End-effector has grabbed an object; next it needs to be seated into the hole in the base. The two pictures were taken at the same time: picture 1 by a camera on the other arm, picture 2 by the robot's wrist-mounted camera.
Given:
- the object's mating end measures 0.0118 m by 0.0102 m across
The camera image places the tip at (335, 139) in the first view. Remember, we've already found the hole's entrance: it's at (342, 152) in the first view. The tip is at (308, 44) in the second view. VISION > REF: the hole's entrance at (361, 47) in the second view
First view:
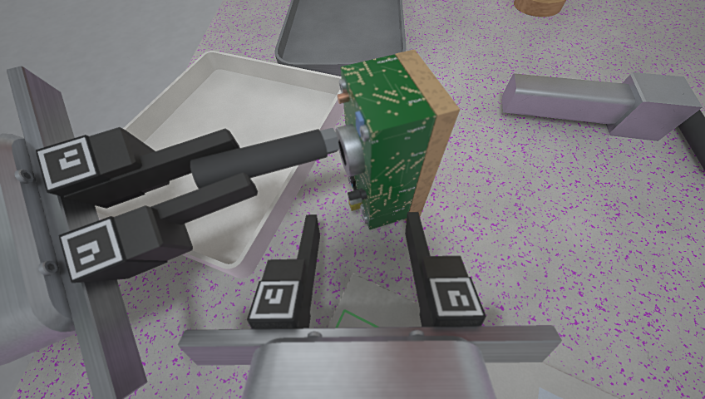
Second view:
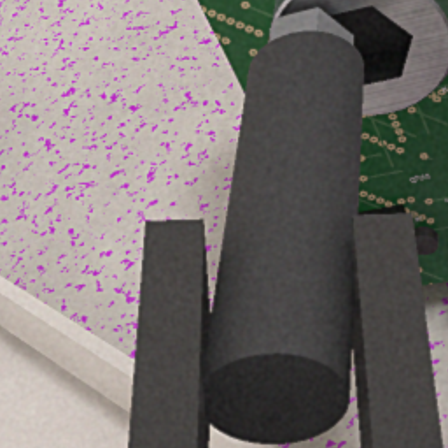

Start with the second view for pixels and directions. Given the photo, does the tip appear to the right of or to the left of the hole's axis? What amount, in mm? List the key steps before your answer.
Tip at (308, 44), hole at (361, 47)
Gap along the axis ≈ 1.5 mm
Pushed straight in, it lands at (309, 37)
Its miss has a component of 52.1 px to the left
Scale that way ≈ 7.94 px/mm
Offset = 52.1 / 7.94 = 6.6 mm
Answer: 6.6 mm left

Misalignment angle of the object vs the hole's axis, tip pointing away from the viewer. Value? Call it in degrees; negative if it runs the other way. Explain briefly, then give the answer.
If it were straight, the object would be seen about 39° from end-on
It's seen about 33° from end-on
Its back end leans 39 - 33 = 6° toward the viewer, so its tip points away from the viewer
Answer: 6

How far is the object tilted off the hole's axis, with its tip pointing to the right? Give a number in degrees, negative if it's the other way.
-2

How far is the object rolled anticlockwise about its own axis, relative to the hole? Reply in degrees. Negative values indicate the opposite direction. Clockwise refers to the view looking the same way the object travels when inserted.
-2

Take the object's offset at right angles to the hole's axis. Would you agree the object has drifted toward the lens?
Yes

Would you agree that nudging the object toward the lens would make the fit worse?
Yes
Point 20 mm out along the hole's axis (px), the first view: (300, 164)
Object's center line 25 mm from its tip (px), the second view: (296, 166)
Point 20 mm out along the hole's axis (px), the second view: (348, 156)
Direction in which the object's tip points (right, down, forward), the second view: [0.10, -0.59, 0.80]
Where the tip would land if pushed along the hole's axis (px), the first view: (338, 139)

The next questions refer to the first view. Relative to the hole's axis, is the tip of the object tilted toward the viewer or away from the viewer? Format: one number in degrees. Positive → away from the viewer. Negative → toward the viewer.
7
